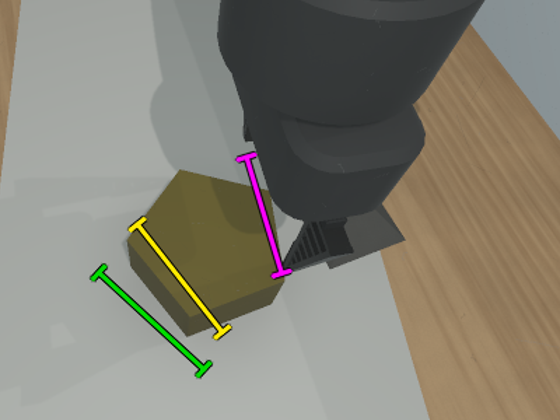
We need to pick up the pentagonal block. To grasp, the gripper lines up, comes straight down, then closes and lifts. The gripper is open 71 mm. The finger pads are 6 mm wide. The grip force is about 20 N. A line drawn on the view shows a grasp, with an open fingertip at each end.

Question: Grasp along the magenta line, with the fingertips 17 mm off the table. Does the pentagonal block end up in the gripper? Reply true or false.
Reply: false
